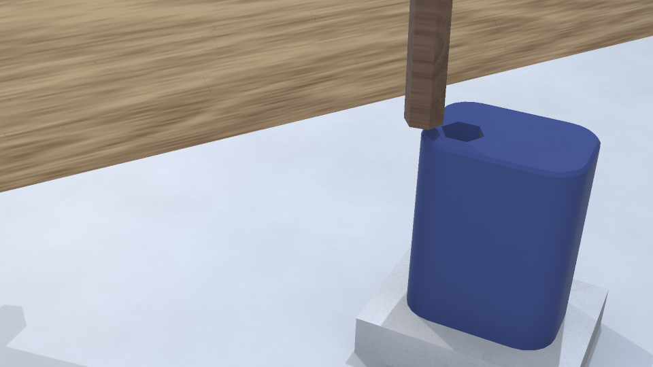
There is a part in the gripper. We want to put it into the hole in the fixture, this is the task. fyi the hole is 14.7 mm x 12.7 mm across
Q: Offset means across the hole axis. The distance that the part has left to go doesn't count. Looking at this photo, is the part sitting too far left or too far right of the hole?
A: It's sitting too far left.
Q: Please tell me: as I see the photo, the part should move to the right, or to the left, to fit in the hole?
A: To the right
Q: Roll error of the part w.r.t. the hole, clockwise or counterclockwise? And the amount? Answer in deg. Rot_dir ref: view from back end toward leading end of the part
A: Counterclockwise, 7 degrees
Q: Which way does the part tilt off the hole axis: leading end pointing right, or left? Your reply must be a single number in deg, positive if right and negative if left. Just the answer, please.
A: 1
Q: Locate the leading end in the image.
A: (423, 121)
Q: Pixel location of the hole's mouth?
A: (462, 131)
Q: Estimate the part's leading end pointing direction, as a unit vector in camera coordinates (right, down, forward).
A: [0.00, 0.87, 0.50]
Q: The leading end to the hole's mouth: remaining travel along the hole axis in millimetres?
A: 2.9 mm
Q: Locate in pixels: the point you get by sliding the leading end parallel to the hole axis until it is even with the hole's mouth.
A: (422, 129)
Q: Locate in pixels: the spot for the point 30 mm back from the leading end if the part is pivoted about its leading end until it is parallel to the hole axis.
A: (431, 34)
